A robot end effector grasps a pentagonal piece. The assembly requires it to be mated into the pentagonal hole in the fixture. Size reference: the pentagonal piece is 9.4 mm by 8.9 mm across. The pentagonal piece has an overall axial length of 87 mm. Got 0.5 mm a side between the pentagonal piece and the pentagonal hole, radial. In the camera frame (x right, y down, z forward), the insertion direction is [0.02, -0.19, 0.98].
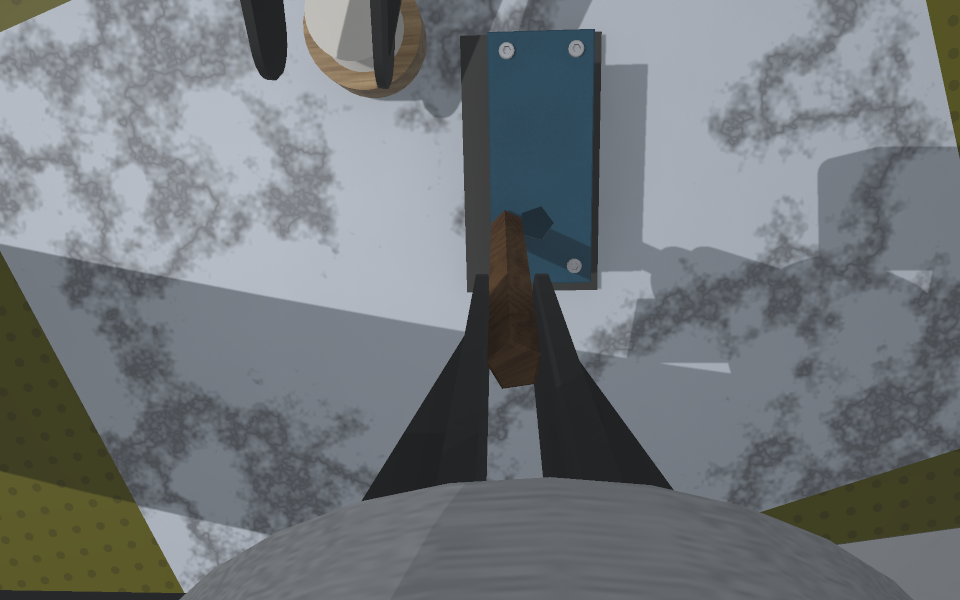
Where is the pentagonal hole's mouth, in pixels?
(536, 223)
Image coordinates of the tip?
(507, 225)
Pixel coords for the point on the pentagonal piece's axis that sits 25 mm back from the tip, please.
(508, 250)
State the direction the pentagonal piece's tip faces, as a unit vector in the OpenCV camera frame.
[0.03, -0.39, 0.92]
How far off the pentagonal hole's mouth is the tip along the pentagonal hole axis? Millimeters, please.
Unclear when looking along the axis: about 0 to 16 mm. A side view would settle it.
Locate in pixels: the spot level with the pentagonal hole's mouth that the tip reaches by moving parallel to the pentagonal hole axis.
(507, 224)
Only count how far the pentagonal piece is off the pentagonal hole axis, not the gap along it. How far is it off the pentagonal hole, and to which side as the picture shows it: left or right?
9.0 mm to the left
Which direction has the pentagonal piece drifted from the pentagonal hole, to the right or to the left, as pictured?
It has drifted to the left.
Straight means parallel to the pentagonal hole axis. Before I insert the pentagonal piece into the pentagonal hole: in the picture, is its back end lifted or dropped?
Dropped
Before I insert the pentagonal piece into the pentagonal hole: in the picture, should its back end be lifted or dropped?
Lifted
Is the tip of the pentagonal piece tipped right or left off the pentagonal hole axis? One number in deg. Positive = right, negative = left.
0.7
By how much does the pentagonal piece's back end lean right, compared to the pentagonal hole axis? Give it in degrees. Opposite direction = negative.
-0.7
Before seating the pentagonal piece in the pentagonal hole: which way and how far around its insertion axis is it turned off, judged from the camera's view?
counterclockwise 27.1°
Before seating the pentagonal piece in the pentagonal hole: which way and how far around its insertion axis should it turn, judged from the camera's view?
clockwise 27.1°
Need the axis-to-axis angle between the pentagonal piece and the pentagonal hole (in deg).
12.1
